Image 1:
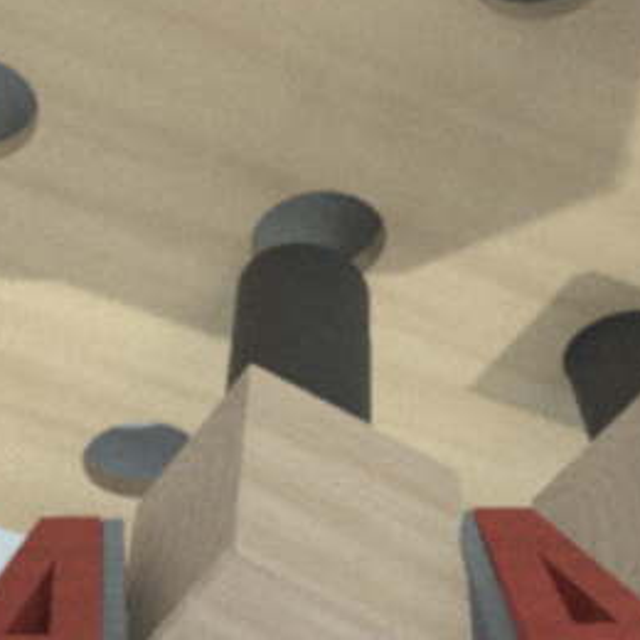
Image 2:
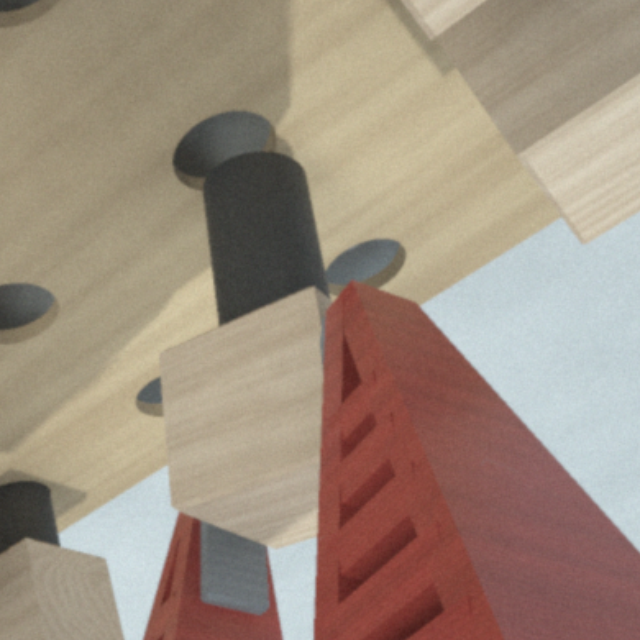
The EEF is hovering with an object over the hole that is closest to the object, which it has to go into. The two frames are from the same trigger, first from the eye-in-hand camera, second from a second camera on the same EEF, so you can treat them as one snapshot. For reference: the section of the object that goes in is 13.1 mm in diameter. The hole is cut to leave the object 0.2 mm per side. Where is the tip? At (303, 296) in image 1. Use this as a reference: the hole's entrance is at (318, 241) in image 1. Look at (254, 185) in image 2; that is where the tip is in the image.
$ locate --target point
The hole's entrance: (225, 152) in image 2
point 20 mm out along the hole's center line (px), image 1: (348, 409)
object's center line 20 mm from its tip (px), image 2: (276, 323)
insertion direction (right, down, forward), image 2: [-0.27, -0.75, 0.60]
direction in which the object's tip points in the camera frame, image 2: [-0.09, -0.83, 0.55]
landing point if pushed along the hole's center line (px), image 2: (246, 167)
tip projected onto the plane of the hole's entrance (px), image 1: (299, 270)

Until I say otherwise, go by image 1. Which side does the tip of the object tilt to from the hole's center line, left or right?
right

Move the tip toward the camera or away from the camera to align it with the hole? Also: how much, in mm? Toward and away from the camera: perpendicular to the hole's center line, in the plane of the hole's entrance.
4 mm toward

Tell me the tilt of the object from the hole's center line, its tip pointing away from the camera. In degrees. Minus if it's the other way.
8.4

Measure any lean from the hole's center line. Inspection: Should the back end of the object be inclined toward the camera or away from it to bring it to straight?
The back end should be inclined 8.4° away from the camera.

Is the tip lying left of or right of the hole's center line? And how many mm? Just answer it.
2 mm left

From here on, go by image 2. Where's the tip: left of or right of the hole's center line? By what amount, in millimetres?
2 mm right

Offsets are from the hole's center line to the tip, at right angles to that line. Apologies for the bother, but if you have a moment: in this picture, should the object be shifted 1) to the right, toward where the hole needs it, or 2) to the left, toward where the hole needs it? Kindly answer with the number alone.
2
